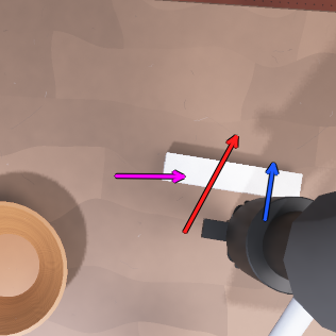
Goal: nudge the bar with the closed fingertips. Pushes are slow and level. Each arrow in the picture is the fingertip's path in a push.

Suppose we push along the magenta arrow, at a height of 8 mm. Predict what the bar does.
It slides along with almost no turn.
